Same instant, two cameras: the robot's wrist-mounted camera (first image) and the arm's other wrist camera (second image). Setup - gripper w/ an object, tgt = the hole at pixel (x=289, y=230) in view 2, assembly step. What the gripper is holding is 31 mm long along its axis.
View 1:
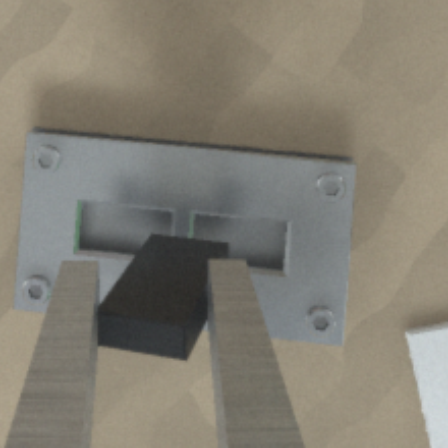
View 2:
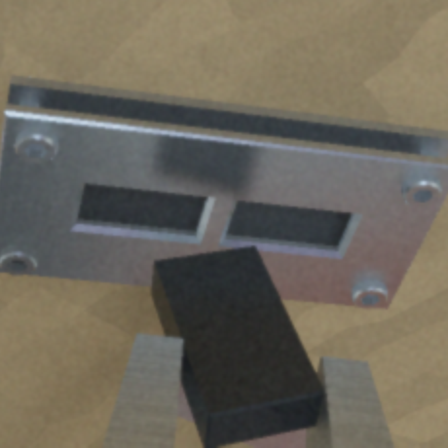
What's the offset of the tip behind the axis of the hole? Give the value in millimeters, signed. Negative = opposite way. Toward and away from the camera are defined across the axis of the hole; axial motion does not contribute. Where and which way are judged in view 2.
-4.0

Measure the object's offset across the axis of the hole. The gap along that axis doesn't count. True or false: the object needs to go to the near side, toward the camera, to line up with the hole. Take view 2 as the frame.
False

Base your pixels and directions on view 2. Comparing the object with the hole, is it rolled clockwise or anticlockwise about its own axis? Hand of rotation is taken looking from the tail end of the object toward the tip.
anticlockwise

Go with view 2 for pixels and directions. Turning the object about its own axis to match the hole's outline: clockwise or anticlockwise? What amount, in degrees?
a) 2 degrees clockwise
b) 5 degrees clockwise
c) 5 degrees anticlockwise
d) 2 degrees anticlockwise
b

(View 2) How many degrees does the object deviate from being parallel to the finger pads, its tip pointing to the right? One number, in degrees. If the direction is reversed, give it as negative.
-20

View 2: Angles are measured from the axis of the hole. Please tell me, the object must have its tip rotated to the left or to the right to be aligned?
To the right.

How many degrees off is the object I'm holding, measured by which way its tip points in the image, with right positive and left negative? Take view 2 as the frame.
-16°

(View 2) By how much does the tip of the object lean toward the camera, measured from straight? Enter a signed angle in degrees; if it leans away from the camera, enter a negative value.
-8°

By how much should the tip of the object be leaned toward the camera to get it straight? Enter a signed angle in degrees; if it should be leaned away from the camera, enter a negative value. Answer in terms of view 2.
8°

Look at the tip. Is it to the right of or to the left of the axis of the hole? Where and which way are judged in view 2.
left

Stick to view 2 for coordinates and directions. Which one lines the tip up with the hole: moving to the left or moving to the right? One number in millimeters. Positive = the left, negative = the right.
-14.8
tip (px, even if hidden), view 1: [190, 252]
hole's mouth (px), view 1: [124, 231]
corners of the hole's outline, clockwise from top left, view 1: [81, 203], [172, 212], [168, 260], [77, 251]
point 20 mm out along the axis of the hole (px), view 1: [112, 261]
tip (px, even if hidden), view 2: [202, 267]
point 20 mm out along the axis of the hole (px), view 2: [299, 333]
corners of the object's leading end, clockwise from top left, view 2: [155, 260], [252, 245], [248, 275], [152, 290]
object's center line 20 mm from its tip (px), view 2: [241, 362]
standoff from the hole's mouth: 9.5 mm
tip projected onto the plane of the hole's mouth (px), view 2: [202, 220]
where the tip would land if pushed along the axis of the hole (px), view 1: [192, 239]
